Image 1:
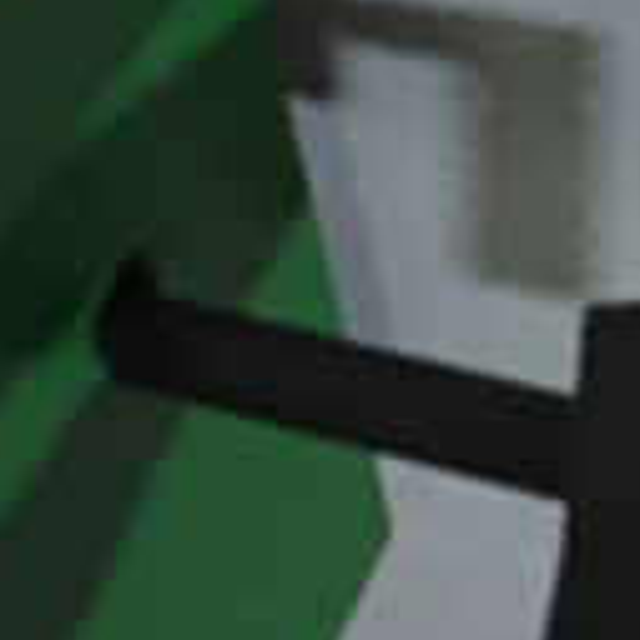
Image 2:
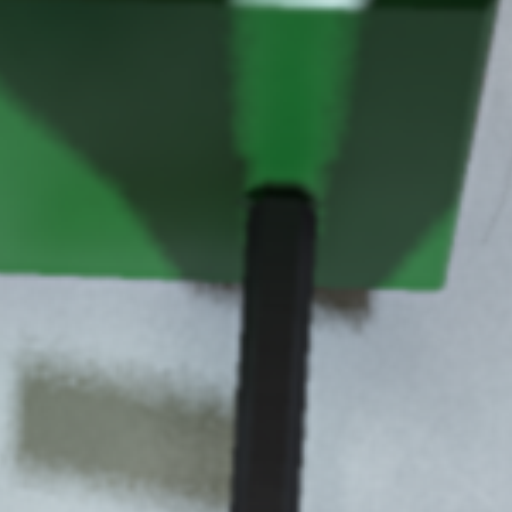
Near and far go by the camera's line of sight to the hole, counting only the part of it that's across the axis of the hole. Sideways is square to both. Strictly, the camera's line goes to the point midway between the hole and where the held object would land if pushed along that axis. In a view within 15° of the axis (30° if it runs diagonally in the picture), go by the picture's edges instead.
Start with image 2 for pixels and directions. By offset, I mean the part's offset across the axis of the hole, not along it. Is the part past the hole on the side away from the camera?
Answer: No
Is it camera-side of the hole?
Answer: Yes.
